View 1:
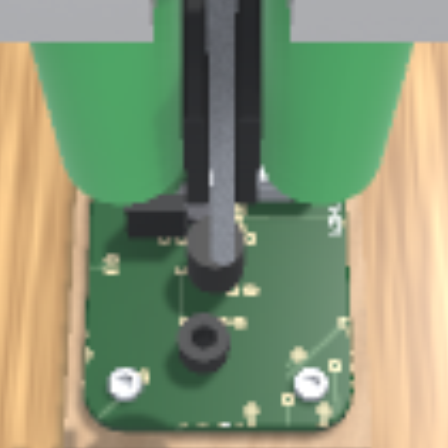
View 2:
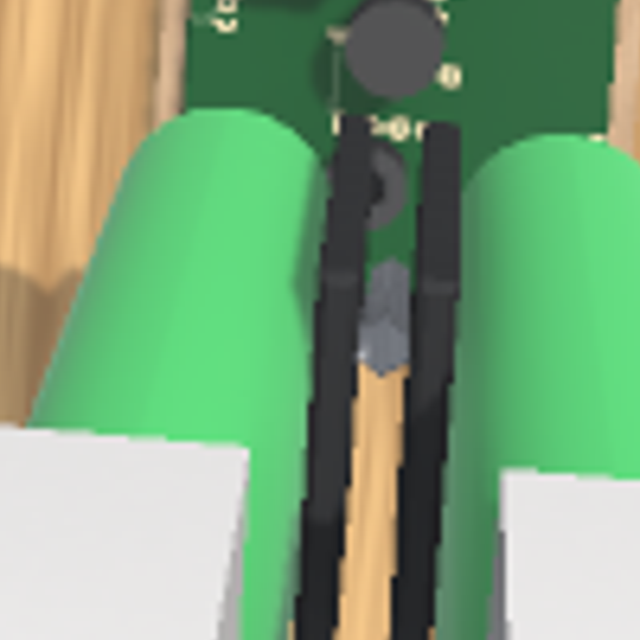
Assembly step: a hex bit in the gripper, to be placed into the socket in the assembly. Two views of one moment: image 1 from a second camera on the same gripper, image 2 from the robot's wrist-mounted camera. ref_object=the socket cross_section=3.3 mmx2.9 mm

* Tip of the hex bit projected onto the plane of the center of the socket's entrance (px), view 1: (223,338)
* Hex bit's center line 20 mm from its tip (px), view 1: (222,138)
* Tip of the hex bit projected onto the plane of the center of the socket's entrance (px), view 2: (397,194)
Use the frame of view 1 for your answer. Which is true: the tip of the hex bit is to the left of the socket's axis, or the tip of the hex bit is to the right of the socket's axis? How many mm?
2.5 mm right
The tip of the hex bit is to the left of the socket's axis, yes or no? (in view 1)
No
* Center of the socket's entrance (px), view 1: (203,336)
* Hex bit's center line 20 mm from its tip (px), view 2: (387,307)
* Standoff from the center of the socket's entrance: 24.1 mm
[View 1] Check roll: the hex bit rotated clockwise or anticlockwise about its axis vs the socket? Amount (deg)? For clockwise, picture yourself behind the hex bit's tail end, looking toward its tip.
Unclear from this view: somewhere between 12° clockwise and 28° anticlockwise. I'd look again from closer, or from another side.
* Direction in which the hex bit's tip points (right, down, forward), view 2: [0.04, 0.15, 0.99]
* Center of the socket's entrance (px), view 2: (365,189)
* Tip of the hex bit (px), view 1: (223,256)
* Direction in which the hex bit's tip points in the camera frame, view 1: [0.01, 0.62, 0.79]
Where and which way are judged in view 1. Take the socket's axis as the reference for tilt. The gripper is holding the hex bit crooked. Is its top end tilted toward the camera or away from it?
away
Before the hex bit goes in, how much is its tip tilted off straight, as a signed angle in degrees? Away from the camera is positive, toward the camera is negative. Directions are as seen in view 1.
-12°
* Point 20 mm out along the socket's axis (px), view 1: (201,269)
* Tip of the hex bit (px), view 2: (391,281)
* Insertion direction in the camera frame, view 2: [0.05, -0.05, 1.00]
